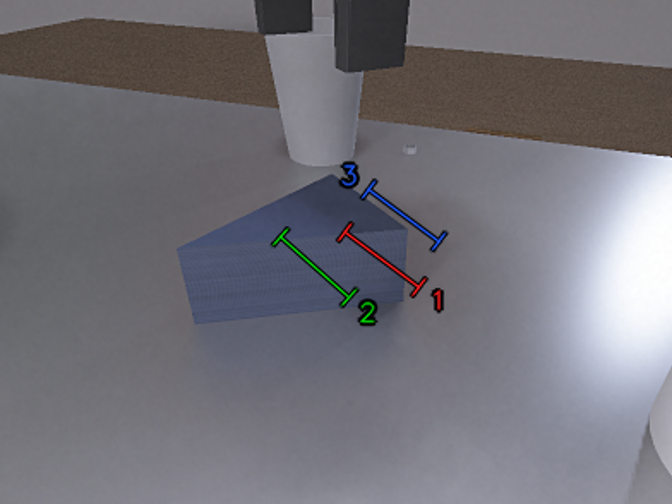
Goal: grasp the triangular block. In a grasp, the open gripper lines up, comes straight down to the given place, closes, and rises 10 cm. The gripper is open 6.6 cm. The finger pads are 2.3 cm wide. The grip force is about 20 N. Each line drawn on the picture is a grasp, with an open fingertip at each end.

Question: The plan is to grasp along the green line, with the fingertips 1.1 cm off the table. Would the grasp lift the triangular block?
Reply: Yes
